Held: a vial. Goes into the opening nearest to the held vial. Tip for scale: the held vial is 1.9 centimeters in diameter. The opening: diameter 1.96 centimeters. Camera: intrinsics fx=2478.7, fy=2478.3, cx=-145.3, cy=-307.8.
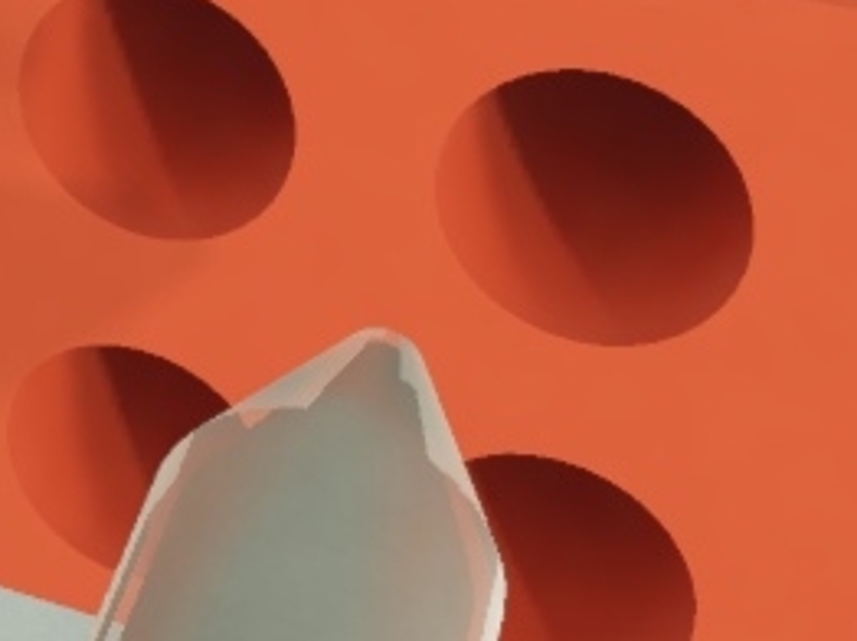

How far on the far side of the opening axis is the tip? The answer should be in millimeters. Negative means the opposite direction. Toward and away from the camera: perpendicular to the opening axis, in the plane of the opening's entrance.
4.5
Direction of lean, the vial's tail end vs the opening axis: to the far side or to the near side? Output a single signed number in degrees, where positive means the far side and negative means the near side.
3
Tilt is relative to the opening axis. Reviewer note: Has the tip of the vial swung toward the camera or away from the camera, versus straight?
The tip has swung 3° toward the camera.
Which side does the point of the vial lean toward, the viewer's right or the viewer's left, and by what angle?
The viewer's left, 3°
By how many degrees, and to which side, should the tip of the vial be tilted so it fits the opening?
3° to the right
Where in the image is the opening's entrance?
(590, 209)
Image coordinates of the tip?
(383, 362)
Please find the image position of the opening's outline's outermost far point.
(542, 330)
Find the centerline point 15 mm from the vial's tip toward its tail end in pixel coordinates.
(329, 530)
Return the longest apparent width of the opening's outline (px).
328
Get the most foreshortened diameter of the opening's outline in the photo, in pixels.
265
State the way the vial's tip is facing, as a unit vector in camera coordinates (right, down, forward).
[0.37, -0.37, 0.85]
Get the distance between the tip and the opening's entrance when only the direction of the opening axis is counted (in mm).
17.5
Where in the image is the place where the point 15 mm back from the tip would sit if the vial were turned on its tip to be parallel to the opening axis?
(318, 514)
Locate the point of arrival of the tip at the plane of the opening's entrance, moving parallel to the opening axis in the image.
(446, 214)
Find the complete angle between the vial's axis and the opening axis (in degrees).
4
